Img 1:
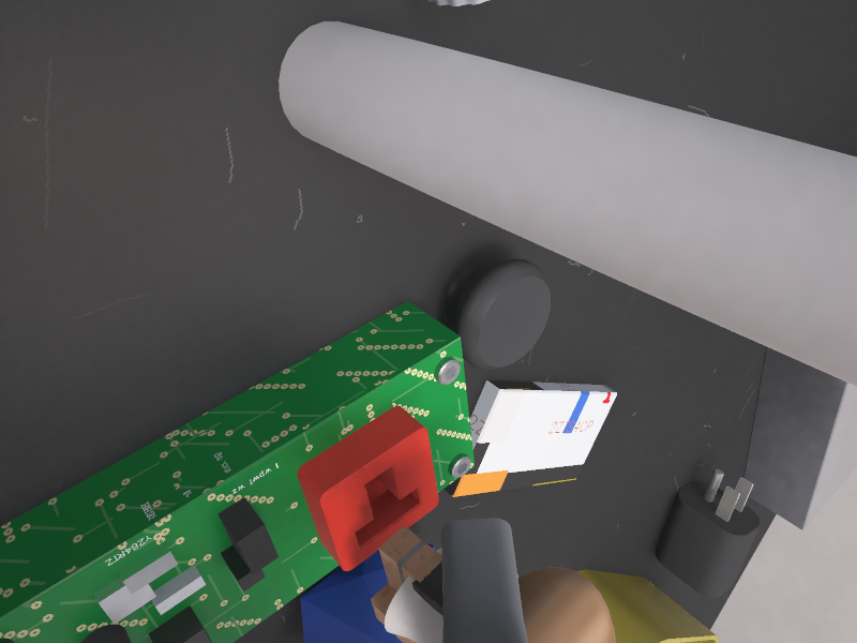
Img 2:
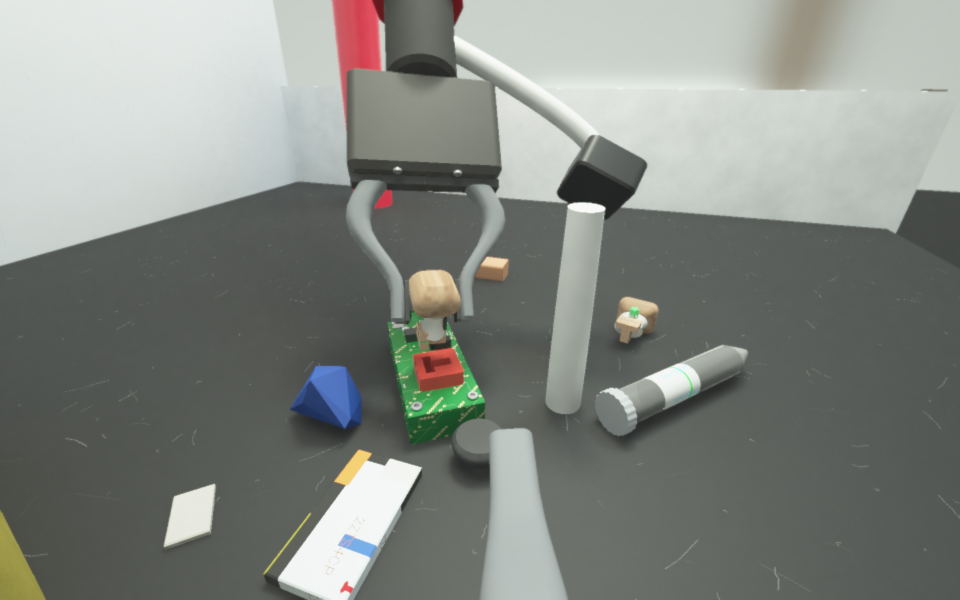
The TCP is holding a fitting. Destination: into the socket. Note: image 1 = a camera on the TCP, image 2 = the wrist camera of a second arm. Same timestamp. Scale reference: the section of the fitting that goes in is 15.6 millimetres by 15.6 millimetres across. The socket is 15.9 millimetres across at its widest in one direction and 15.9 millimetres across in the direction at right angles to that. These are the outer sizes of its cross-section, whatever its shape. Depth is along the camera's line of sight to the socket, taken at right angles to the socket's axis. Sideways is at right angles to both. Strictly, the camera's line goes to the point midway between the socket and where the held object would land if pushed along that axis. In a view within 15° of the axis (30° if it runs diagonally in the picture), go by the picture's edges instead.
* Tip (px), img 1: [397, 562]
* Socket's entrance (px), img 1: [386, 501]
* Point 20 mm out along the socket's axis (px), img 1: [449, 567]
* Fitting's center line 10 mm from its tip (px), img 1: [434, 593]
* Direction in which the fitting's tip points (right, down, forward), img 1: [-0.70, -0.31, 0.64]
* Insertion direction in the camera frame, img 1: [-0.62, -0.42, 0.66]
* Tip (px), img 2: [431, 340]
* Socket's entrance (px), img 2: [437, 362]
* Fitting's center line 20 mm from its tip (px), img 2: [432, 312]
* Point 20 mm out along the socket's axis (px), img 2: [436, 333]
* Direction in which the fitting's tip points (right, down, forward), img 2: [-0.10, 0.84, 0.53]
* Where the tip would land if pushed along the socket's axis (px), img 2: [432, 357]
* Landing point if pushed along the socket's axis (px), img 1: [363, 524]
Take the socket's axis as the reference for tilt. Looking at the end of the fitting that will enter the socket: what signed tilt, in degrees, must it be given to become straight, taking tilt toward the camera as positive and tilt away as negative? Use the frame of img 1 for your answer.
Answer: 2°
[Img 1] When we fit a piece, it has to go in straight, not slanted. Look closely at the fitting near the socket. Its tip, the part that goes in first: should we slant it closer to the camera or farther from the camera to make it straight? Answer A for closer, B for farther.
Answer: A
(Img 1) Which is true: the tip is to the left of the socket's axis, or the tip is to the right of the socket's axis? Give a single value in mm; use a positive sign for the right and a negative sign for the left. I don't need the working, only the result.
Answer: -6
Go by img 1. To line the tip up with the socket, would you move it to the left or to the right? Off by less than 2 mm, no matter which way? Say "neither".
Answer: Right
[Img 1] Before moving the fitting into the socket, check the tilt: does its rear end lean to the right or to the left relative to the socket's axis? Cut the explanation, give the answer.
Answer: Right
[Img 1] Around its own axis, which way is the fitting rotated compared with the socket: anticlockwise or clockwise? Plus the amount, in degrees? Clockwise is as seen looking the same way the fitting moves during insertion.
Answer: Clockwise, 1°
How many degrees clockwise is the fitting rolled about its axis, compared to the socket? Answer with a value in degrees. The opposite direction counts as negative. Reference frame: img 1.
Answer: 1
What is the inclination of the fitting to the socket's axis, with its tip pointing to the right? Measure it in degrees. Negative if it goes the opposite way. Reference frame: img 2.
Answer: -5
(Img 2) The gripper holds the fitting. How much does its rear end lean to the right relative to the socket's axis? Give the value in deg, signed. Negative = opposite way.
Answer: 5
